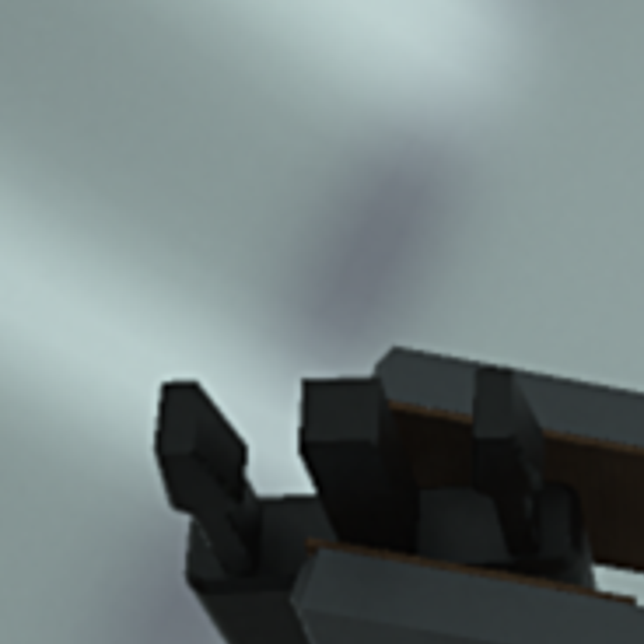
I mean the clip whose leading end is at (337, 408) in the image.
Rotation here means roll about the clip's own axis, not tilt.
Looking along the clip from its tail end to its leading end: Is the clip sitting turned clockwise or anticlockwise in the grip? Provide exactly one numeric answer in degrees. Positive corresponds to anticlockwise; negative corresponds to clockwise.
-14.4
